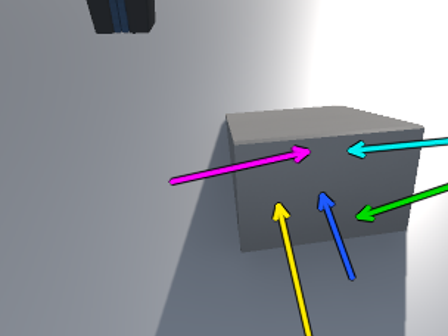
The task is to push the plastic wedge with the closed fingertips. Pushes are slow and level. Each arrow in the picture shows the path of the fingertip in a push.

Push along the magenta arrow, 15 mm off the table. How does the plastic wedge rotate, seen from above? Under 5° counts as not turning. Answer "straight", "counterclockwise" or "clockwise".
straight
